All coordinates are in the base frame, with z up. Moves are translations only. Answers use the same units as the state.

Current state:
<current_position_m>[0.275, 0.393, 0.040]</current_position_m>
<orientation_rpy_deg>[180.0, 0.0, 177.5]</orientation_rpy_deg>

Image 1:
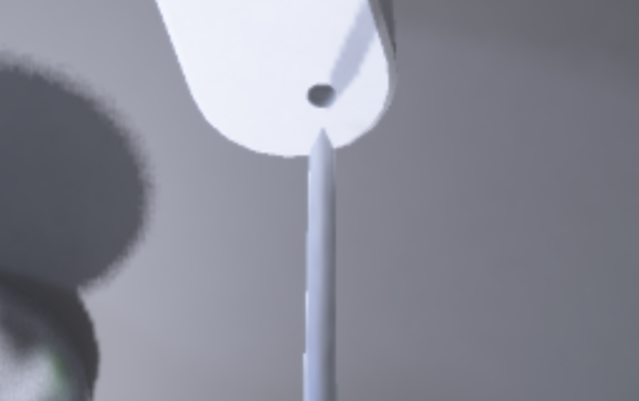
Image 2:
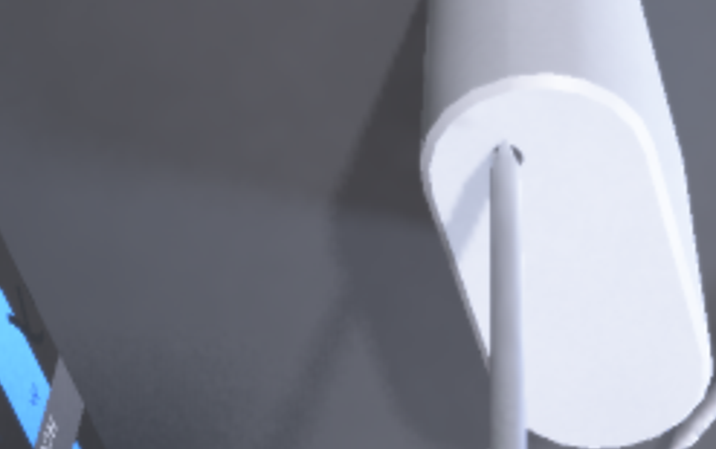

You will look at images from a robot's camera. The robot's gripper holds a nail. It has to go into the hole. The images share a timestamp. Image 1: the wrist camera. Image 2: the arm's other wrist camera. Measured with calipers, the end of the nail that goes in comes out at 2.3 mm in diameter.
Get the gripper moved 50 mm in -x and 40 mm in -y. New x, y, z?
[0.225, 0.353, 0.040]

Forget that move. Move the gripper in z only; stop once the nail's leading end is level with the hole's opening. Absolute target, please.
[0.275, 0.393, 0.039]
